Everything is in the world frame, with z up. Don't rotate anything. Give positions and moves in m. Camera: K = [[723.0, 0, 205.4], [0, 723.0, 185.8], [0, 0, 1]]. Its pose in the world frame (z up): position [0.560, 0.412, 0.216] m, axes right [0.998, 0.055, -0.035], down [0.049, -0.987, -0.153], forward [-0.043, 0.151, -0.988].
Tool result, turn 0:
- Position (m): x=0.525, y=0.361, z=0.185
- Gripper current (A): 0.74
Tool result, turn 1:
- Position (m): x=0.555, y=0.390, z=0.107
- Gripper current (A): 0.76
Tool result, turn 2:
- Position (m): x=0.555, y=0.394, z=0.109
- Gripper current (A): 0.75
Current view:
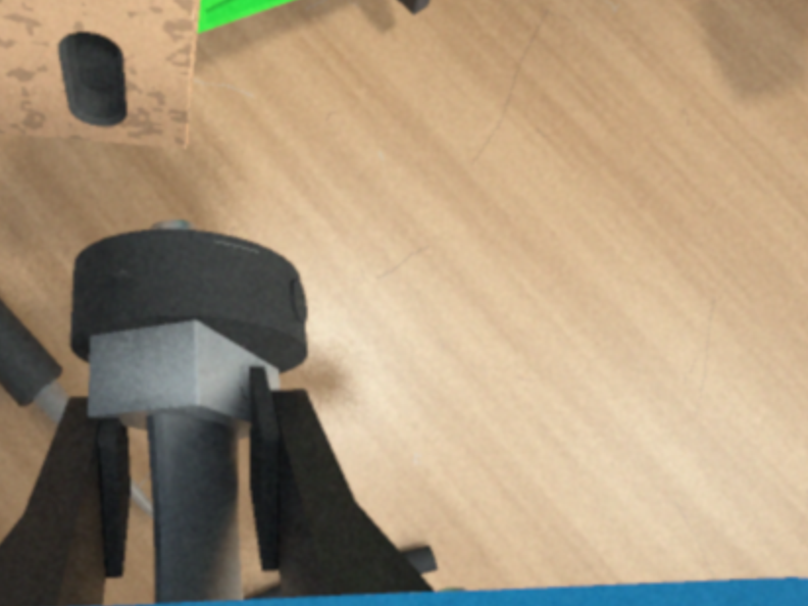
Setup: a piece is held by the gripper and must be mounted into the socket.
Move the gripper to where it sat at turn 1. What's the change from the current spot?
x=0.000, y=-0.004, z=-0.002

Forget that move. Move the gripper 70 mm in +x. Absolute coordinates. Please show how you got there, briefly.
Now at x=0.555, y=0.394, z=0.109
Move by x=0.070, y=0.000, z=0.000
x: 0.555 + 0.070 = 0.625
y: 0.394 + 0.000 = 0.394
z: 0.109 + 0.000 = 0.109
Answer: x=0.625, y=0.394, z=0.109

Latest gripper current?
0.75 A
